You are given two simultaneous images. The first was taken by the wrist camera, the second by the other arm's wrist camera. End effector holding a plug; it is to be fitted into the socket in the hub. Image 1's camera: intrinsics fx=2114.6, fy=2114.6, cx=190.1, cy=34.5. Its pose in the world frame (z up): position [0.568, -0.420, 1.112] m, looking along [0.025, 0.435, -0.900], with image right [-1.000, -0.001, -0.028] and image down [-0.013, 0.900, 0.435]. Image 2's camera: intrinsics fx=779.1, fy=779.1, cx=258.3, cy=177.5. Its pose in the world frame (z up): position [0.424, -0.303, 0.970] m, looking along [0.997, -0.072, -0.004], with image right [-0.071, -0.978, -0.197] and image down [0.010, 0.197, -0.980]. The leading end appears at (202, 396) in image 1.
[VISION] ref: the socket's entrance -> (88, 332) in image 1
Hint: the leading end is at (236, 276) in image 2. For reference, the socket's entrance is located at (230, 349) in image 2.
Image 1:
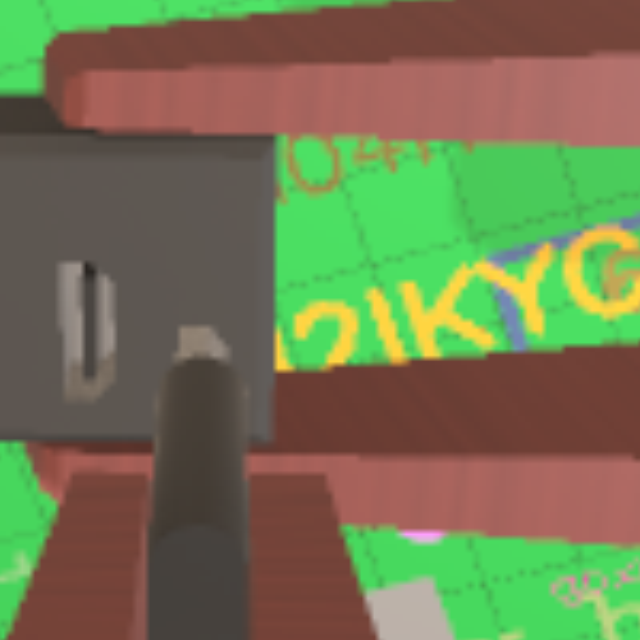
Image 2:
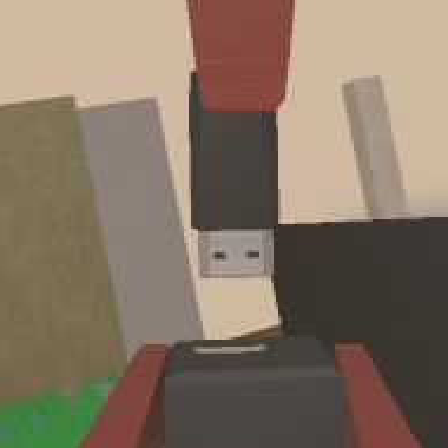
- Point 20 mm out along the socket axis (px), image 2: (228, 251)
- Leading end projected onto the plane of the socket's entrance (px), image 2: (238, 362)
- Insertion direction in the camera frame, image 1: [0.02, -0.27, 0.96]

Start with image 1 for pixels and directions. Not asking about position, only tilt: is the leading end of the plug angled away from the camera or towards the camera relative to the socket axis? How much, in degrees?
0.0 deg
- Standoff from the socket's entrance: 16.2 mm

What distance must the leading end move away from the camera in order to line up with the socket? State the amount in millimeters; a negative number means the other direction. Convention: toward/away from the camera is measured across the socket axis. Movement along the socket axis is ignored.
1.9

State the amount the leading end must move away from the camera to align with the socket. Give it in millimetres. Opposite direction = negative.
1.9
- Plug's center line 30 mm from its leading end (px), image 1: (198, 563)
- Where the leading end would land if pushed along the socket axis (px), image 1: (204, 325)
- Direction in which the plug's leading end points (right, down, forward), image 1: [0.02, -0.27, 0.96]
